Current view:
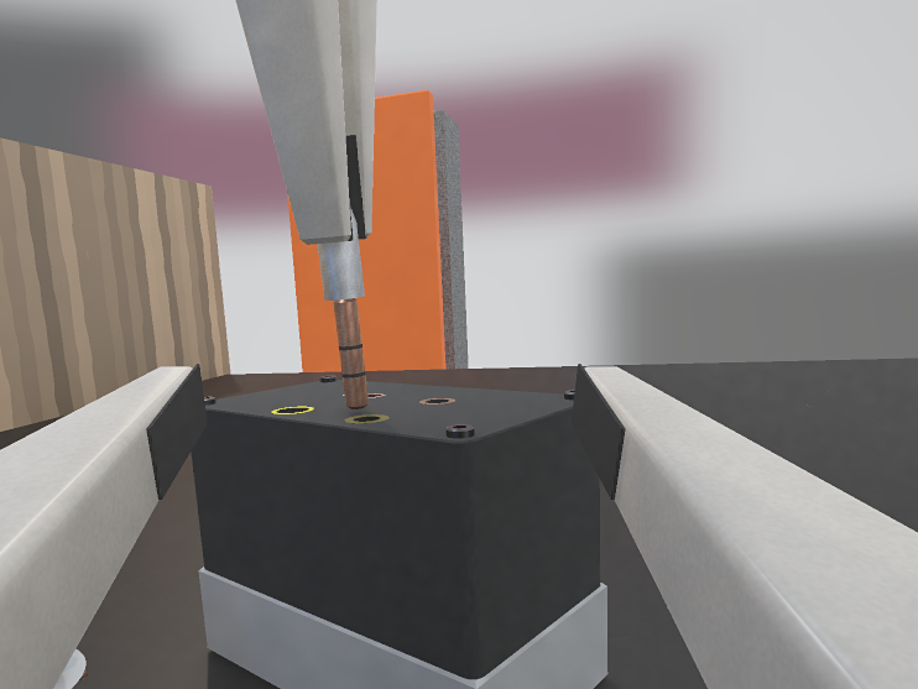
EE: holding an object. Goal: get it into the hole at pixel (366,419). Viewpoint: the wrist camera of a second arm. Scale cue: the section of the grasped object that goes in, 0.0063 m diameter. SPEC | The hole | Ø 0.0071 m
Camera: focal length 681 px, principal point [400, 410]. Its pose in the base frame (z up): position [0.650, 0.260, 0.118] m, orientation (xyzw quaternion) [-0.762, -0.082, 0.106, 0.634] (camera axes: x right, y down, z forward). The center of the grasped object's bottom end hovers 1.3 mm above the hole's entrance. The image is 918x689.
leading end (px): [357, 407]
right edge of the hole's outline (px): [380, 418]
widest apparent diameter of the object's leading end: 16 px
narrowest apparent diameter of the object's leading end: 4 px
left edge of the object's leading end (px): [349, 408]
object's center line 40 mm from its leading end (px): [339, 259]
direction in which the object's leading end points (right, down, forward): [0.10, 0.96, 0.25]
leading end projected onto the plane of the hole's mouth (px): [358, 411]
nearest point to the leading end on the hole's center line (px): [366, 414]
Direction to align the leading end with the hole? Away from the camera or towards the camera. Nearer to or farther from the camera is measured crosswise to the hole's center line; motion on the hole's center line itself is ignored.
towards
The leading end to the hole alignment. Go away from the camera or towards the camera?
towards
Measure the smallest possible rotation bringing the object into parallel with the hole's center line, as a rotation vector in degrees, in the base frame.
[-5, 1, 0]
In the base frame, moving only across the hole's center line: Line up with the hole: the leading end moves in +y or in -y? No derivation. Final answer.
-y
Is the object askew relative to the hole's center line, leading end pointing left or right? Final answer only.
right
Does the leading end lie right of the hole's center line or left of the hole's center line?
left
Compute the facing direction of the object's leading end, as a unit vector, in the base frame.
[0.02, 0.08, -1.00]
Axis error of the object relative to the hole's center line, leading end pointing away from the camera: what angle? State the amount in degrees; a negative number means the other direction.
4
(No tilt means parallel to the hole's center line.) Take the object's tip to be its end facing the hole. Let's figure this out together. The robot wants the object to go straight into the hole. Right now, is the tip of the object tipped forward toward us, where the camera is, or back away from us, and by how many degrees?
Back away from us, 4 degrees.
